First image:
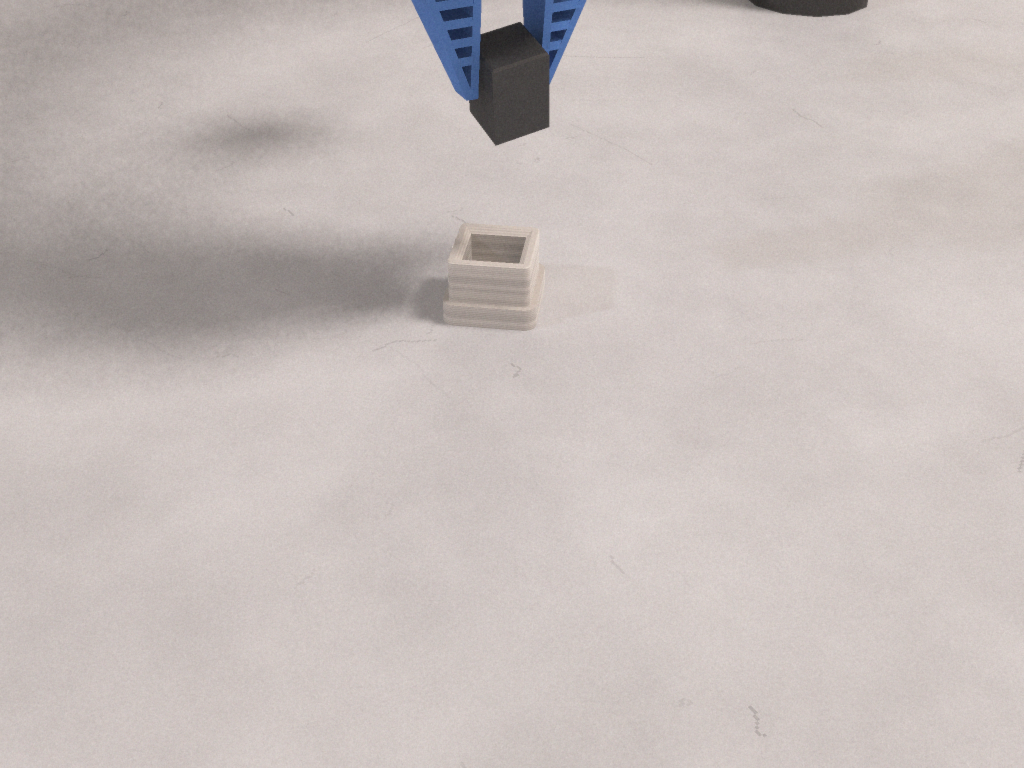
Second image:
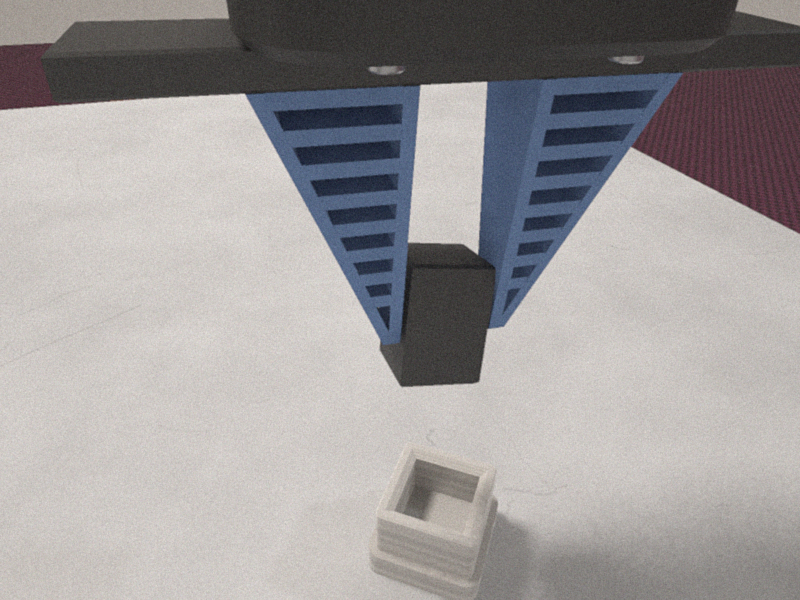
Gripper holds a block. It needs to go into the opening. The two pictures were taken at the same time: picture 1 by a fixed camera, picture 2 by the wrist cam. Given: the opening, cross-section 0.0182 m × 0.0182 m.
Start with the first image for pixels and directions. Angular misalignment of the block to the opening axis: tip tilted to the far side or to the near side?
far side
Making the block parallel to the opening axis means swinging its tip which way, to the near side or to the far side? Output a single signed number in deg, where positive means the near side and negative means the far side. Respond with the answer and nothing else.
+16
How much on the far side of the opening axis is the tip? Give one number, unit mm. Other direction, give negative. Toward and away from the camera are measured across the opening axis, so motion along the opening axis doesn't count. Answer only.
+0.5
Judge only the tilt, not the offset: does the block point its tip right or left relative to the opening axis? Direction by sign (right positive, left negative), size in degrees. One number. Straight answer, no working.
+1
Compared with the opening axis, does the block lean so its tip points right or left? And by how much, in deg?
right, 1°
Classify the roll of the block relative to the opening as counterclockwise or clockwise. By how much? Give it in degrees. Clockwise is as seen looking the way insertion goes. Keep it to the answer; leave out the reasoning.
counterclockwise, 34°
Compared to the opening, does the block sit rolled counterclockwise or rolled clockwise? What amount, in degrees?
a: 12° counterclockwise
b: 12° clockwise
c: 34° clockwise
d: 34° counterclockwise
d
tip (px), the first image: (509, 121)
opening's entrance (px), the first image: (494, 244)
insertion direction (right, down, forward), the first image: [0.00, 0.80, 0.60]
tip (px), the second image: (426, 368)
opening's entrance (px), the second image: (438, 489)
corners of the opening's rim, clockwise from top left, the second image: (416, 454), (480, 472), (464, 528), (394, 506)
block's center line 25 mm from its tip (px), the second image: (440, 259)
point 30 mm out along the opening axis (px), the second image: (446, 406)
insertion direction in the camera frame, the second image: [-0.02, 0.82, 0.57]
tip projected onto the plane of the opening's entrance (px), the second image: (419, 487)
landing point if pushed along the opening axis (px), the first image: (510, 243)
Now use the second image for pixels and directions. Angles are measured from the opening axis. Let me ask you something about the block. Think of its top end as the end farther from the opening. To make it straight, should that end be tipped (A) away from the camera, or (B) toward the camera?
B
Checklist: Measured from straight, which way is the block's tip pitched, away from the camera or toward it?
The tip is pitched 15° toward the camera.
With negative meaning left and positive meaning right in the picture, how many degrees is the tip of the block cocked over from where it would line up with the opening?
-3°
